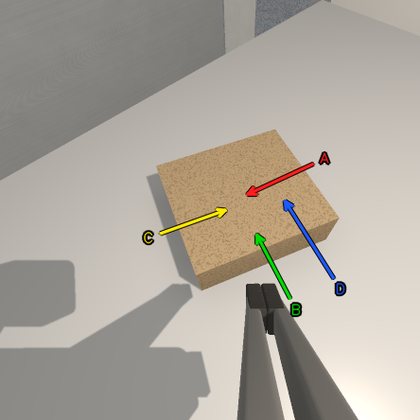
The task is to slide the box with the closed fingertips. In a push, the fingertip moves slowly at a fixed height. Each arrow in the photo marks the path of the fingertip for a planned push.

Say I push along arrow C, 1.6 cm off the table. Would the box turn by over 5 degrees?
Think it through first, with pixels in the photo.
The push goes from (160, 233) to (225, 210).
In the photo, it goes mostly right.
The center of mass is at (241, 203).
The push's line passes through the center of mass.
Pushing right, through the center of mass, slides it with almost no turn.
Answer: No
